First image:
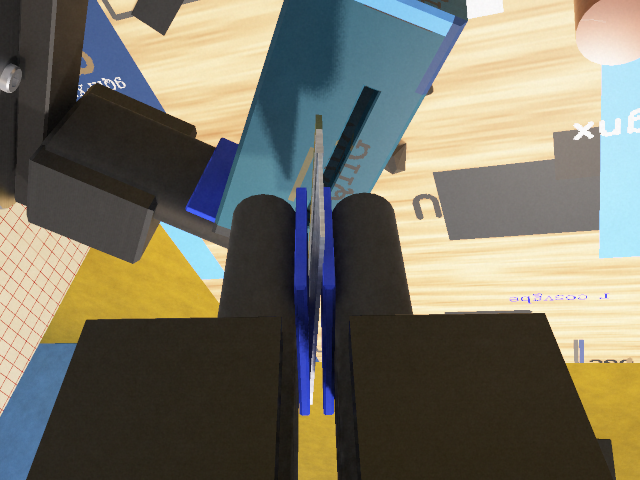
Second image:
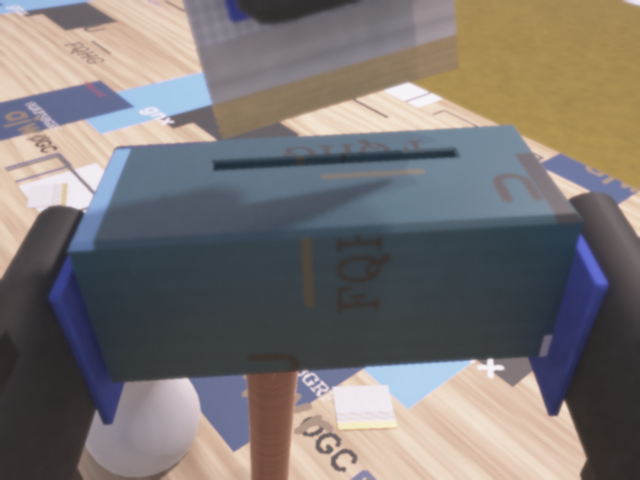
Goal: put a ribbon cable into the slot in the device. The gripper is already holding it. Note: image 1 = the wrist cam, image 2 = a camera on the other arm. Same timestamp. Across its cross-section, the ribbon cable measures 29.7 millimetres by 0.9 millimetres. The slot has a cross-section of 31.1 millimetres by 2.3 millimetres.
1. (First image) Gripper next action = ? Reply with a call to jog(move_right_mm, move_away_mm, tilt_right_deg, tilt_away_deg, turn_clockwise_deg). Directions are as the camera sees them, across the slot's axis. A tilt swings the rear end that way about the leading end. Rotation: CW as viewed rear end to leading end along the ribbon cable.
jog(2.3, -0.6, -7, 8, 16)

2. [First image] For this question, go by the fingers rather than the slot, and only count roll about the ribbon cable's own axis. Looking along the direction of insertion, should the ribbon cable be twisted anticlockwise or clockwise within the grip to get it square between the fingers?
anticlockwise
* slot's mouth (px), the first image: (334, 165)
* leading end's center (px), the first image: (313, 201)
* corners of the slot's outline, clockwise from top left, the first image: (364, 86), (378, 92), (311, 228), (299, 224)
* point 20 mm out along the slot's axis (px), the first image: (319, 255)
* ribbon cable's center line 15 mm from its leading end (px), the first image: (314, 266)
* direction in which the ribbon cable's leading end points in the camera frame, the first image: [-0.01, -0.64, 0.77]
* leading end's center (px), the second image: (343, 101)
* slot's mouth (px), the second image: (334, 158)
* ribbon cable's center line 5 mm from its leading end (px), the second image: (336, 58)
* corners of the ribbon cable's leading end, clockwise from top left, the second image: (224, 136), (452, 67), (455, 68), (225, 138)
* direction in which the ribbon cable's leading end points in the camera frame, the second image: [0.19, 0.84, 0.50]
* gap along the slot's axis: 9 mm
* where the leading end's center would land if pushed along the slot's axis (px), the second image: (344, 166)
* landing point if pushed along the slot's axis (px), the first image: (320, 165)

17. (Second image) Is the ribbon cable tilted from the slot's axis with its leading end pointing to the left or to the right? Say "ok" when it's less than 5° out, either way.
right

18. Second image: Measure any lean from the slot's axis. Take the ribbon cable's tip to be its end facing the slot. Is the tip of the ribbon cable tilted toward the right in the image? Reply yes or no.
yes
